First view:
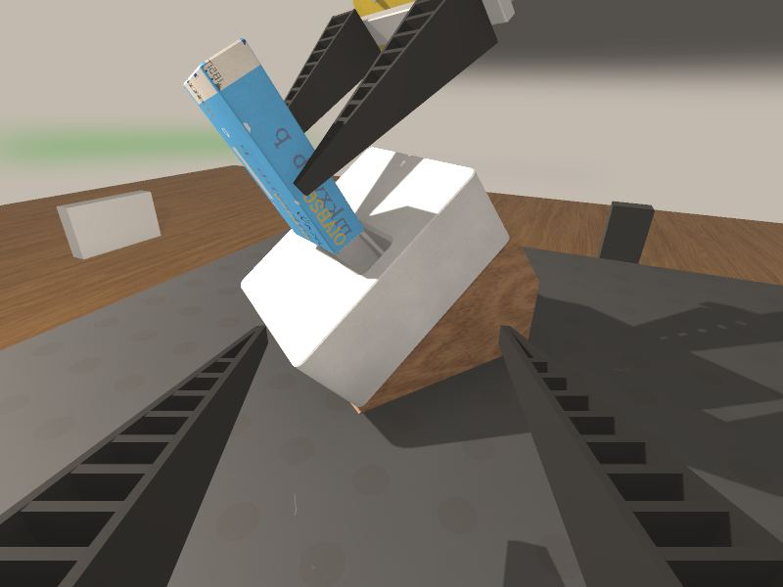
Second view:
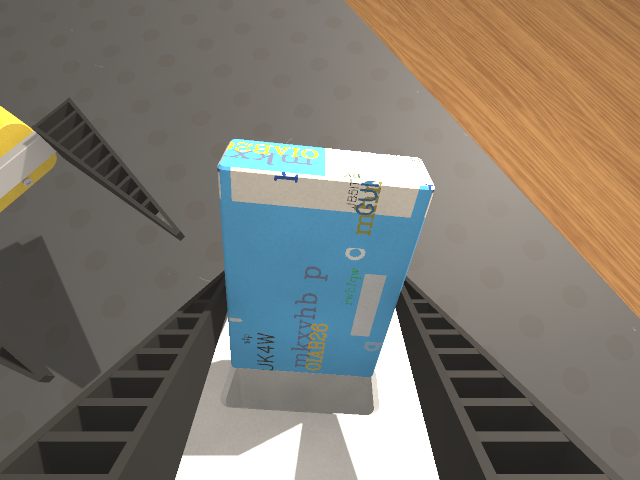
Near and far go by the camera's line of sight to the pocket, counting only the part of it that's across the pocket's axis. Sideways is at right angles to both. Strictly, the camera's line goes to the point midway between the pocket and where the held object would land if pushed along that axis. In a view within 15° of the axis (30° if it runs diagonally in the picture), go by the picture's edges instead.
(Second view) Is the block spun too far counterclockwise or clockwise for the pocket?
Counterclockwise

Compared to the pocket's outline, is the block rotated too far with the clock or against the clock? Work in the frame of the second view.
against

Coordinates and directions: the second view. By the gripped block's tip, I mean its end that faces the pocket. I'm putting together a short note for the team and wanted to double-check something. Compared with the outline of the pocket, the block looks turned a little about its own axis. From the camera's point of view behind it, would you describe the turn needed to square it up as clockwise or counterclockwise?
Clockwise

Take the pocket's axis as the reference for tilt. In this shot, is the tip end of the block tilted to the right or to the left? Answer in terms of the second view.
It's tilted to the left.

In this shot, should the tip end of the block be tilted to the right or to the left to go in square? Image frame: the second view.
It should be tilted to the right.

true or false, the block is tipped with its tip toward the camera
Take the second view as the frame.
false

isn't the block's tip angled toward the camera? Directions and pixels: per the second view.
no

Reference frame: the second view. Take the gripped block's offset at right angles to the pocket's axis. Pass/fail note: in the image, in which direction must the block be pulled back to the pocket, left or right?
Left

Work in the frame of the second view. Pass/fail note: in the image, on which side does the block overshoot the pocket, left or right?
Right

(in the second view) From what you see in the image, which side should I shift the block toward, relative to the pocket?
The left

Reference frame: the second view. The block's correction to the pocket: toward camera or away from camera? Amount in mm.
Toward camera, 5.5 mm.
